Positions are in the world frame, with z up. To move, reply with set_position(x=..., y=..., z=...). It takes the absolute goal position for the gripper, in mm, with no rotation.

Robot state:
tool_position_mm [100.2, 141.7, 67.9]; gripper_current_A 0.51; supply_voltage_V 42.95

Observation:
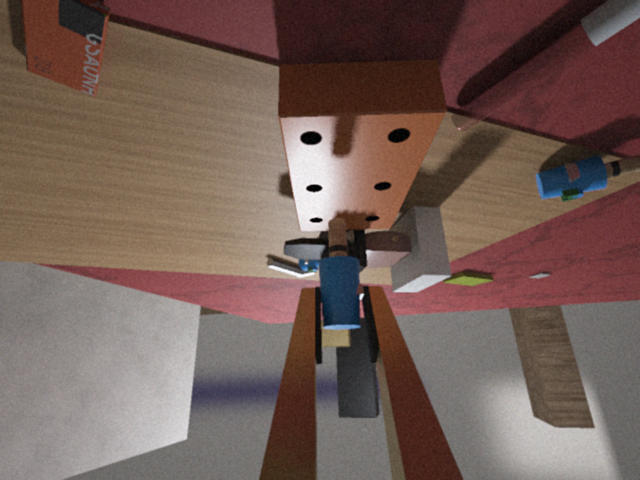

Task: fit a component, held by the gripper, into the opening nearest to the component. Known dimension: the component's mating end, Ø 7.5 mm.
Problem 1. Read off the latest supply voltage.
42.95 V
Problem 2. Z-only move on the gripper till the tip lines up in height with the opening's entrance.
set_position(x=100.2, y=141.7, z=52.0)
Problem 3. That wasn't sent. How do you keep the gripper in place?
set_position(x=100.2, y=141.7, z=67.9)
